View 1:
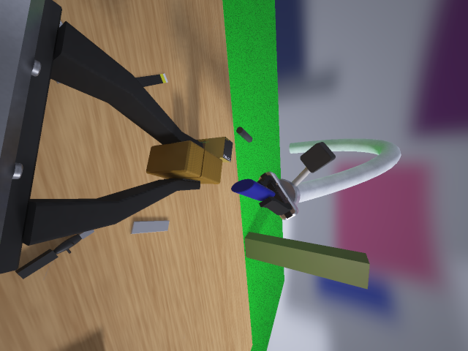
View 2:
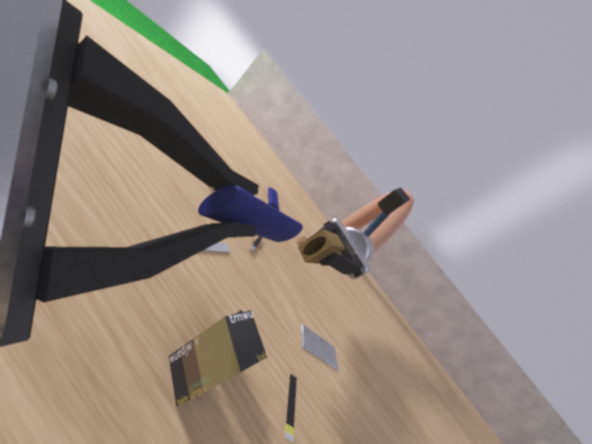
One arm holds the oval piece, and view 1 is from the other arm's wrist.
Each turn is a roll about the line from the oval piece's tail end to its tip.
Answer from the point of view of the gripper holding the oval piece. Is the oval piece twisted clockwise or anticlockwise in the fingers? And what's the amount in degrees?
18.5° anticlockwise

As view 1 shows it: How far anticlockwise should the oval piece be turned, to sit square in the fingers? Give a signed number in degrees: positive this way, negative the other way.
18.5

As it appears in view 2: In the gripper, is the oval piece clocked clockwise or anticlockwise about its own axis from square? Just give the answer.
anticlockwise

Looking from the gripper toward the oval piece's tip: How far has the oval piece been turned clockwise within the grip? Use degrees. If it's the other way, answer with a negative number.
-18.5

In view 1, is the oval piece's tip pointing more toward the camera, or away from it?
toward
